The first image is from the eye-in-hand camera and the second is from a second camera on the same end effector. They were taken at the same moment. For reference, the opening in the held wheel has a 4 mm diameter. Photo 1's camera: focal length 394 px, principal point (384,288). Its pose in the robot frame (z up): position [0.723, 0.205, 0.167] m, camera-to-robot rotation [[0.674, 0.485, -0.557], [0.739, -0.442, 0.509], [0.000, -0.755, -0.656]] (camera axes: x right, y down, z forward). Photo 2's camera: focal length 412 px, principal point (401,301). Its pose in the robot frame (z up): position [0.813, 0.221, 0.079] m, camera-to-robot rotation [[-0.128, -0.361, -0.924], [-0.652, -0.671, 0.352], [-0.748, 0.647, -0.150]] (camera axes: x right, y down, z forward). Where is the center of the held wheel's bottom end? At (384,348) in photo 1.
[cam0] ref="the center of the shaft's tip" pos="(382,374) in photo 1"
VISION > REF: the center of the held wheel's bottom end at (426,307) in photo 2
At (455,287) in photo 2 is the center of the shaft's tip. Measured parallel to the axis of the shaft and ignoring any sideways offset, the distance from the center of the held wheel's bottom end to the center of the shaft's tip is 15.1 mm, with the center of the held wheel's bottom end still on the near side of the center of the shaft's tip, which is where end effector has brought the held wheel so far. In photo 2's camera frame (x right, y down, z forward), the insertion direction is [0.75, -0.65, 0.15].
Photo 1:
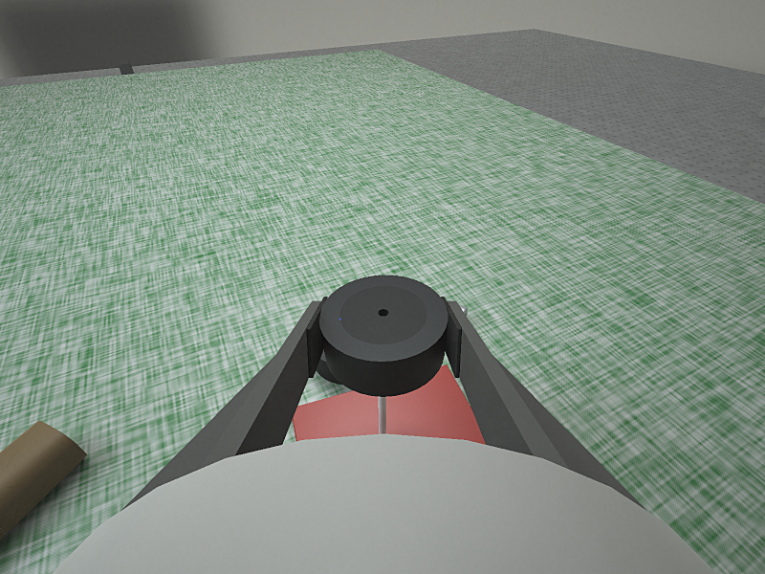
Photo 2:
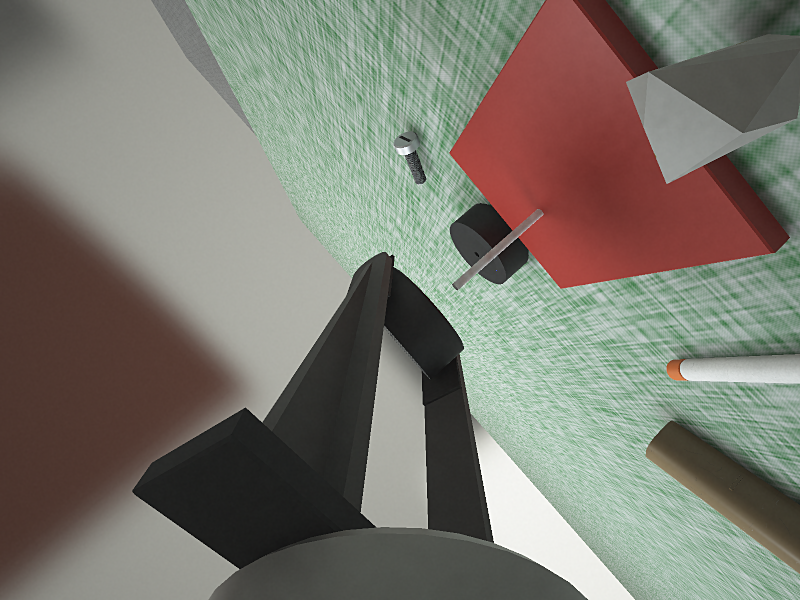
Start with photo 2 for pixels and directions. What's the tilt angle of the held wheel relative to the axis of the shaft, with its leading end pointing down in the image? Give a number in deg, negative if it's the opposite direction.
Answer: 0

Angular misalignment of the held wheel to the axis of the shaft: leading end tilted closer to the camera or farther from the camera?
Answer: closer

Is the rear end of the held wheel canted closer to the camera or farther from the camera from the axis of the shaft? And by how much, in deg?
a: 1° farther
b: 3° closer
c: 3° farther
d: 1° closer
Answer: c

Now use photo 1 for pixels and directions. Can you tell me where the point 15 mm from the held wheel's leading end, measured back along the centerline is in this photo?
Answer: (383,321)

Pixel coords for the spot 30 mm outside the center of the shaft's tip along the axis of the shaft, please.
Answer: (382,324)

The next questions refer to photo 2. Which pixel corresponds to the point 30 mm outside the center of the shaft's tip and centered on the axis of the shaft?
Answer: (403,333)

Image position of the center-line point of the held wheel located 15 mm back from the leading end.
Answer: (400,330)

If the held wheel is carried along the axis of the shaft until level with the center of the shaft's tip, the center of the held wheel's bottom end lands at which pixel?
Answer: (452,284)

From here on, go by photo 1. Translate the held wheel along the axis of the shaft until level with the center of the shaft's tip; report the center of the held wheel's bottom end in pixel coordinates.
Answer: (384,372)
